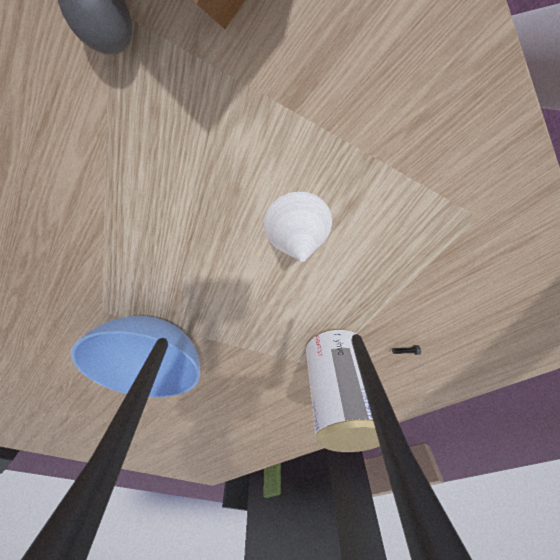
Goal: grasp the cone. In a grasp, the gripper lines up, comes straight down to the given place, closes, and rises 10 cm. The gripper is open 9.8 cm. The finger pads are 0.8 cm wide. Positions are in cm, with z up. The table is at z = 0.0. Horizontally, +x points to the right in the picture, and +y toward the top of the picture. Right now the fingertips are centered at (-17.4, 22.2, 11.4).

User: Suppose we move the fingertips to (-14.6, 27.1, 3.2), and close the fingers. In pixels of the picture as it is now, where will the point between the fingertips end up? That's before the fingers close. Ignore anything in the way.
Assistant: (304, 192)

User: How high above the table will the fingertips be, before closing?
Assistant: 3.2 cm

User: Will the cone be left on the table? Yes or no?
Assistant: Yes

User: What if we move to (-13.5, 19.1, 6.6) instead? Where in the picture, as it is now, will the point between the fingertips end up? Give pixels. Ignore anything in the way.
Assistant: (315, 312)

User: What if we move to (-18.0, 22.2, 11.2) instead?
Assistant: (249, 337)

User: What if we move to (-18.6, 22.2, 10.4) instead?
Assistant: (238, 325)

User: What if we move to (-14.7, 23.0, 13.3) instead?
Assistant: (315, 362)

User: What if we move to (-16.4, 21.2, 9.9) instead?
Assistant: (277, 329)

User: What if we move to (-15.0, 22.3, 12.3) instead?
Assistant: (306, 353)

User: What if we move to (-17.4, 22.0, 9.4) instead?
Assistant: (261, 314)

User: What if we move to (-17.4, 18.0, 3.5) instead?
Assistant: (266, 296)
